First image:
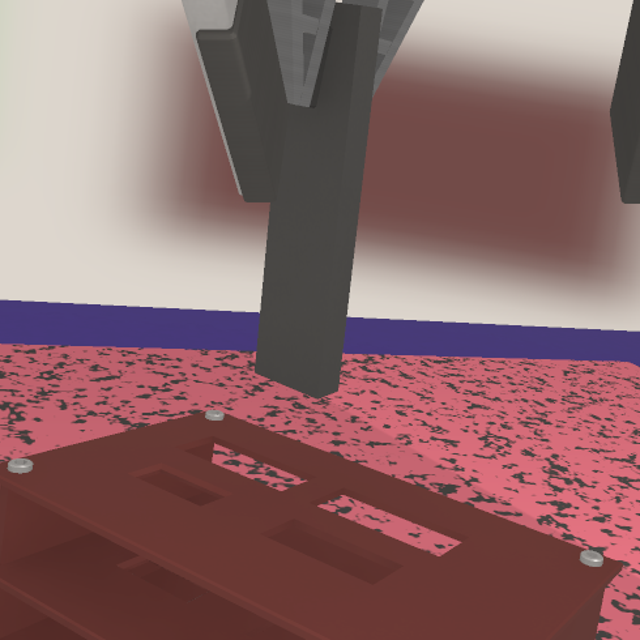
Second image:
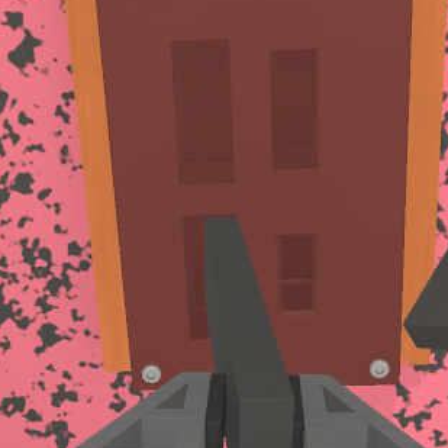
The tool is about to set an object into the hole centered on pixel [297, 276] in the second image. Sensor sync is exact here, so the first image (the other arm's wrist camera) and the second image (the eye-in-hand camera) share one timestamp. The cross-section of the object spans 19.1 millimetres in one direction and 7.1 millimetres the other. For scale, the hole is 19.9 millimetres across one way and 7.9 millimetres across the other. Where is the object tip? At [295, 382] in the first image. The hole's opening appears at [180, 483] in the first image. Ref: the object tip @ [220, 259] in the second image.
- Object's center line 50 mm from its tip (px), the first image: [318, 166]
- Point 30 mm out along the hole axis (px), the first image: [197, 352]
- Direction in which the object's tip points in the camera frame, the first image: [-0.13, 0.96, 0.23]
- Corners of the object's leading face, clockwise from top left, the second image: [204, 218], [237, 217], [236, 299], [204, 300]
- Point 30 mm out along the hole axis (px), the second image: [302, 327]
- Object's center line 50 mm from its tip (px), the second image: [241, 354]
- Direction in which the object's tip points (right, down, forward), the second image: [-0.08, -0.34, 0.94]
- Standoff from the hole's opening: 25 mm
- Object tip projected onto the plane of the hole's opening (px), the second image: [224, 223]
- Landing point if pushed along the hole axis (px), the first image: [281, 484]

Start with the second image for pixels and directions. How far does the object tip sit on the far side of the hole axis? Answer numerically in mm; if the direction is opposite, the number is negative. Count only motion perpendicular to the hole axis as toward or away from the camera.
-14

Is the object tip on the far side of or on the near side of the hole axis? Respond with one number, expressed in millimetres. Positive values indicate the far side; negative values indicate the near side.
-14

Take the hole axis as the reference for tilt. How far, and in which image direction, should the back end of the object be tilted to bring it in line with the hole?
6.4° to the left

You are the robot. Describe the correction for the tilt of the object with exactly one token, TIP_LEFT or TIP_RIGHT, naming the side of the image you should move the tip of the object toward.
TIP_RIGHT

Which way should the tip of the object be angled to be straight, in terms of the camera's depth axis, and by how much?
Toward the camera, 2.3°

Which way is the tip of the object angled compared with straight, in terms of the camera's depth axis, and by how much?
Away from the camera, 2.3°

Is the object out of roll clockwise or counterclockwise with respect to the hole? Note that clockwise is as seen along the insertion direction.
Clockwise

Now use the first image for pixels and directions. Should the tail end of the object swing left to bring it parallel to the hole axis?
No

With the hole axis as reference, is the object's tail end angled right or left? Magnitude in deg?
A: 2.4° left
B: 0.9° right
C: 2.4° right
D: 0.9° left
A
